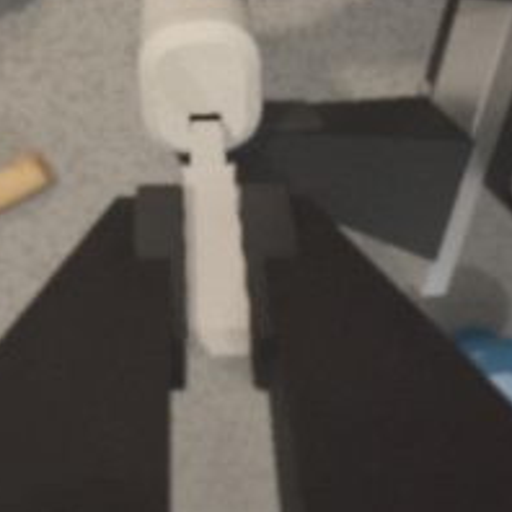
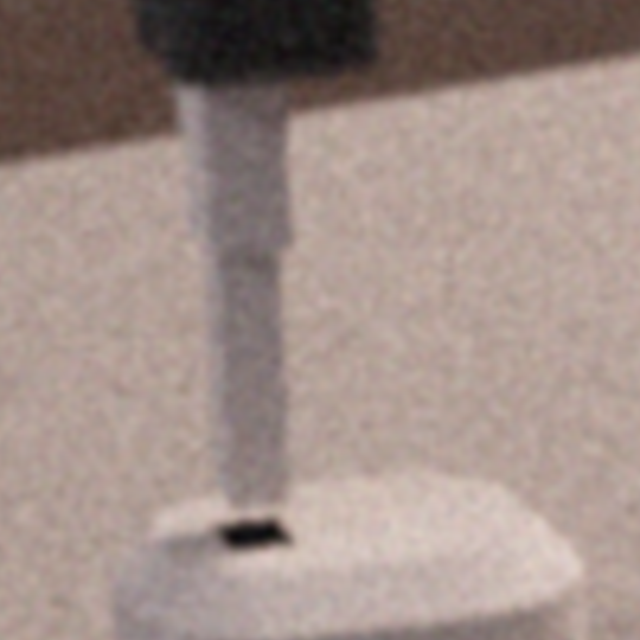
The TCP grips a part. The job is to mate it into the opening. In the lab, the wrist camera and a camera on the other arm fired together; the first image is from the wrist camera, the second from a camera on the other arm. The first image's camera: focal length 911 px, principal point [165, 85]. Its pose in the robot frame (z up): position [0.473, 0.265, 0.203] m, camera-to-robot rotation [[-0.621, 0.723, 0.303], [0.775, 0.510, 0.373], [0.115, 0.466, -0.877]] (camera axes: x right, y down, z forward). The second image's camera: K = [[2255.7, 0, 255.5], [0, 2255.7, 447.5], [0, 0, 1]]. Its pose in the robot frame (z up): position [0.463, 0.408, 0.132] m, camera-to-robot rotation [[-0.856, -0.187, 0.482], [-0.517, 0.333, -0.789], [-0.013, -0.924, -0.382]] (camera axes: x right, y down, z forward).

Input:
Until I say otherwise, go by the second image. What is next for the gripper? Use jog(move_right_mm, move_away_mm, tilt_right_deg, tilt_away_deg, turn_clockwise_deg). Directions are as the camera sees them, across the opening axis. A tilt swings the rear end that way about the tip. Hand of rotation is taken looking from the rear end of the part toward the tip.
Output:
jog(0.0, 0.0, 0, 0, 0)
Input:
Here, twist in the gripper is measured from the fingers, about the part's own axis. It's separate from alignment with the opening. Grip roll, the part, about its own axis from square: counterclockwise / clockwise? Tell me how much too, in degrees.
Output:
3° counterclockwise
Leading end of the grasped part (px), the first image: [205, 129]
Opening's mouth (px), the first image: [205, 122]
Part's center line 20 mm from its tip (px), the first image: [211, 211]
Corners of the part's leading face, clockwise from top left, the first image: [189, 121], [220, 120], [221, 137], [190, 138]
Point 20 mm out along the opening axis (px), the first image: [210, 202]
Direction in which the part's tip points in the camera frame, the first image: [0.01, -0.49, 0.87]
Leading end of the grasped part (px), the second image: [252, 496]
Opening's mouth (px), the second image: [254, 533]
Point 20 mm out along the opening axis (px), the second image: [232, 119]
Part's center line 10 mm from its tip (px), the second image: [241, 292]
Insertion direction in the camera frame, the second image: [0.05, 0.96, 0.27]
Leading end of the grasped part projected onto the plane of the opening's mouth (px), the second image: [254, 533]
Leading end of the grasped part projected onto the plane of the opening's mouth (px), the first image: [205, 122]
